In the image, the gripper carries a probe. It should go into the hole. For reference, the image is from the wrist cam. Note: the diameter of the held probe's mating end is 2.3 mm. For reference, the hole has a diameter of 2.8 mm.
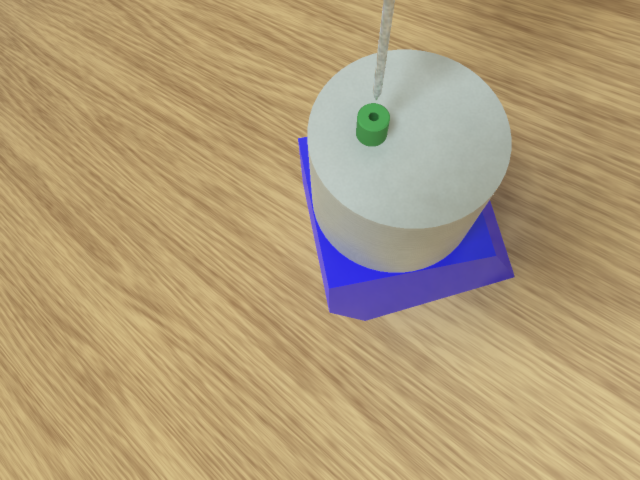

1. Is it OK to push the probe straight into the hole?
Yes. It's lined up and straight, so push it straight in.
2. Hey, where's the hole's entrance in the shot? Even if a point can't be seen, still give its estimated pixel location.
(373, 116)
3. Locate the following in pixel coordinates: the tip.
(376, 99)
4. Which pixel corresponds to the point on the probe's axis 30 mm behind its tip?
(387, 15)
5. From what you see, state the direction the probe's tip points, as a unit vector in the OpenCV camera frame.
[0.00, 0.33, 0.95]
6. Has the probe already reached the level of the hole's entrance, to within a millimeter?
No
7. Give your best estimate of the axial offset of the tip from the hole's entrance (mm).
7.9 mm
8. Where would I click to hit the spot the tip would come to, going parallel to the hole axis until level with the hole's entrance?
(373, 116)
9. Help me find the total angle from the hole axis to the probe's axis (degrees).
0°
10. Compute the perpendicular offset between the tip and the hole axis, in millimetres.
0.1 mm
